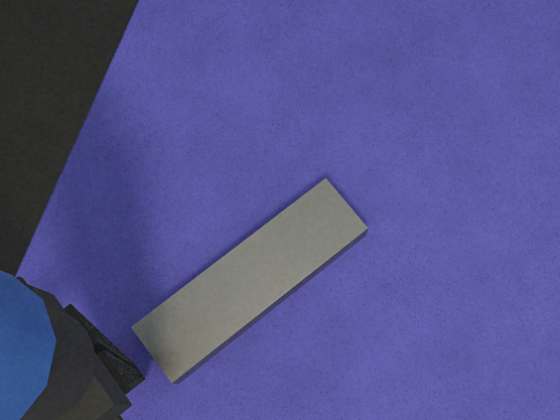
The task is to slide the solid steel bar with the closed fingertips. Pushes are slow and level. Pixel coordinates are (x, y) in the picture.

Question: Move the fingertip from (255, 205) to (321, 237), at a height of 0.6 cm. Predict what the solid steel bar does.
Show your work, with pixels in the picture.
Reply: In the picture, it goes mostly right.
The center of mass is at (253, 279).
The push's line passes above the center of mass.
Pushing right, above the center of mass, turns it clockwise.
Answer: It slides, and turns clockwise by about 20° (seen from above).
